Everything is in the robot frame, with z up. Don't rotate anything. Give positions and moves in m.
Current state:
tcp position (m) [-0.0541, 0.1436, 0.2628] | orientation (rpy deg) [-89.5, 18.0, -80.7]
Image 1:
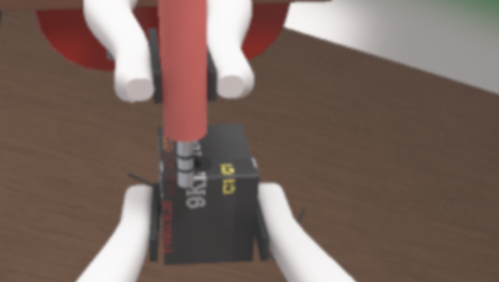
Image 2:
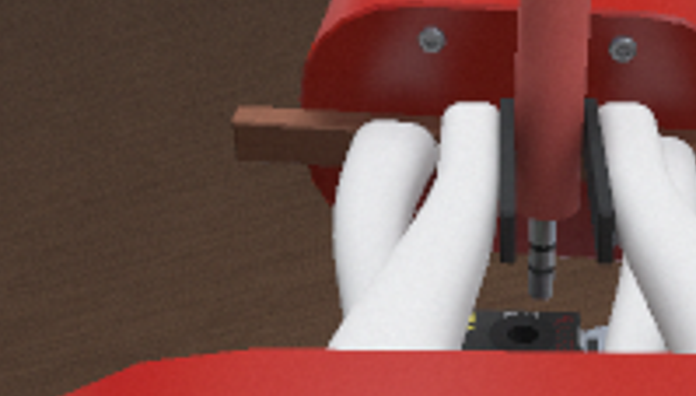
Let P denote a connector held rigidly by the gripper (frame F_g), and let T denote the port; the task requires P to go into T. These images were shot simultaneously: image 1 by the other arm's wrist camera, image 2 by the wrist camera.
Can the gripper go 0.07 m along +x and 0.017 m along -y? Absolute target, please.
[0.0159, 0.1266, 0.2628]
